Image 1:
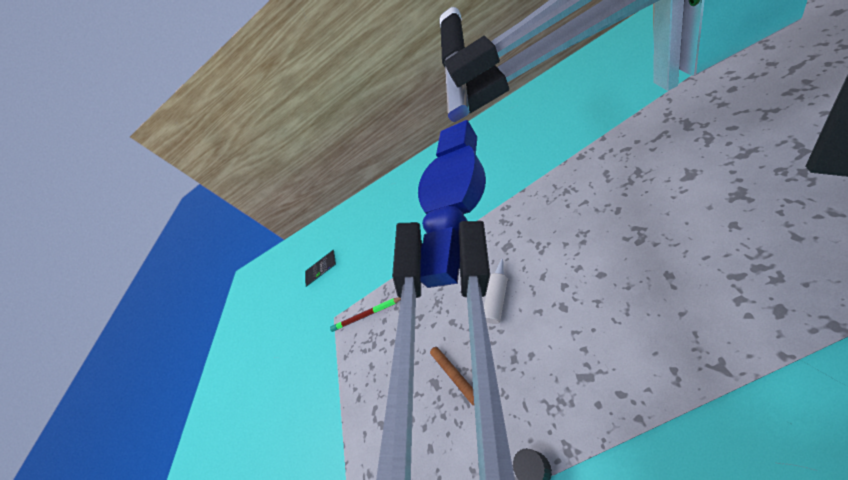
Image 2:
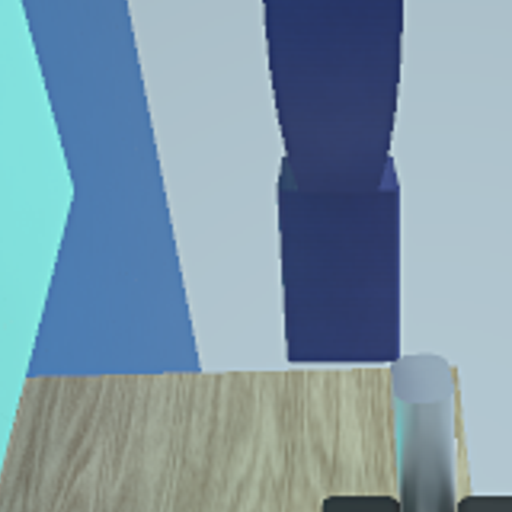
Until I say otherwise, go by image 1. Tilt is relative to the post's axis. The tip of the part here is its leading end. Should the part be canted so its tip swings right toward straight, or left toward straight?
Left
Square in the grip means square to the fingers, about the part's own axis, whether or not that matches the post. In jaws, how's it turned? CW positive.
-30.0°
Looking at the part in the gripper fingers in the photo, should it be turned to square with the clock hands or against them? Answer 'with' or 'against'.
with
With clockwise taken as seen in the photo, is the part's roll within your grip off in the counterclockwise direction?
Yes
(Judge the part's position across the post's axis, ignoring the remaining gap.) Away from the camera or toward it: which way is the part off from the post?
away
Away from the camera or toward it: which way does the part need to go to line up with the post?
toward
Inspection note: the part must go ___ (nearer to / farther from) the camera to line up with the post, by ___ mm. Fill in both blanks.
Nearer to, 9.0 mm
